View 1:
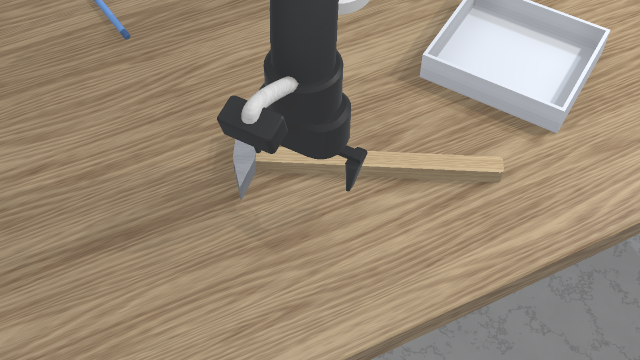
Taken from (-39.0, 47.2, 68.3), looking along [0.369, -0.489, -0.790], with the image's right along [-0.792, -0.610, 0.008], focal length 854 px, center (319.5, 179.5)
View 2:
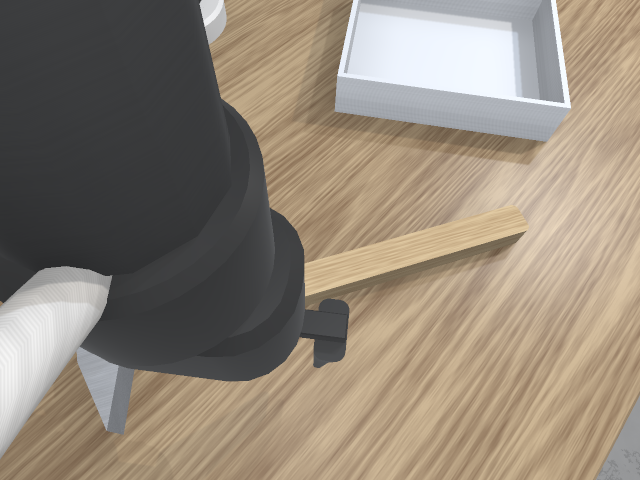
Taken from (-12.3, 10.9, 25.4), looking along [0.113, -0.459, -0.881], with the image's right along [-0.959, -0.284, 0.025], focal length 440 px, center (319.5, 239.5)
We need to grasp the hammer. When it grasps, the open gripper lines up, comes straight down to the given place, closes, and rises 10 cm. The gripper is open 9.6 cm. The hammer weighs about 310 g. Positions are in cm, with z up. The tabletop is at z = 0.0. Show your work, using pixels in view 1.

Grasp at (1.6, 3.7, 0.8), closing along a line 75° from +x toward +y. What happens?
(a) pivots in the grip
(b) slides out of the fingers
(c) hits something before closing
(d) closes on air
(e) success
Open fingertips: (223, 149) and (298, 107)
Their height above the table: 0.8 cm
Way in: clear.
The fingers overlap it by 1.4 cm from their tips.
They meet a corner or a slope.
That's too steep for friction to hold.
Answer: b
